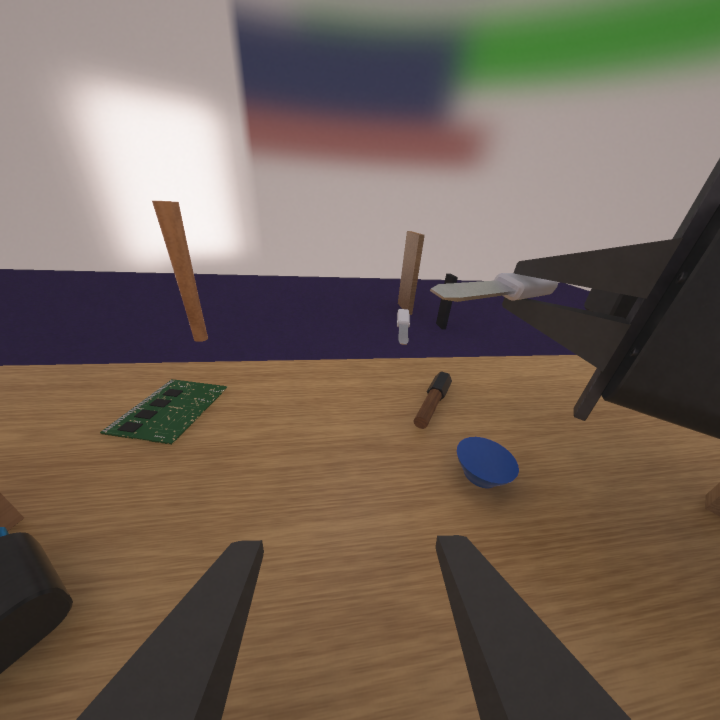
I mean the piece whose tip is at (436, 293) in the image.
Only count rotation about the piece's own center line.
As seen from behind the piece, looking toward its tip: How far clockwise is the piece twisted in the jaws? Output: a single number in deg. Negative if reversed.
-14
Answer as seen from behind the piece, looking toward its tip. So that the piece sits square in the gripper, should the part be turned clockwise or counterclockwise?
clockwise
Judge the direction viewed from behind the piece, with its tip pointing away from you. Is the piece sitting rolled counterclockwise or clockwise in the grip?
counterclockwise
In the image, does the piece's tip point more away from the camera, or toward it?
toward
